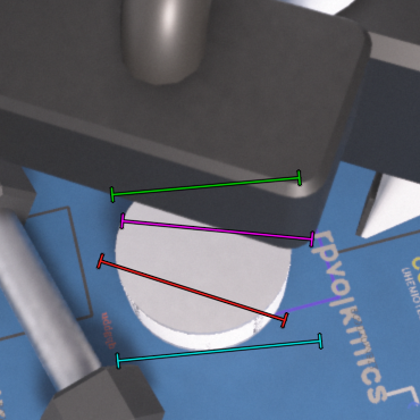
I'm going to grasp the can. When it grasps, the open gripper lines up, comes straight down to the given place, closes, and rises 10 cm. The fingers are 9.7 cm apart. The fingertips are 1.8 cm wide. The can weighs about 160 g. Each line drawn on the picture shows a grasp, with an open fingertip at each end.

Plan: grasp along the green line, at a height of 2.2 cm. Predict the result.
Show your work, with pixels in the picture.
Open fingertips: (112, 194) and (299, 177)
Way in: clear.
The fingers overlap it by 1.3 cm from their tips.
They meet a corner or a slope.
That's too steep for friction to hold.
Answer: It slips out as the fingers close.
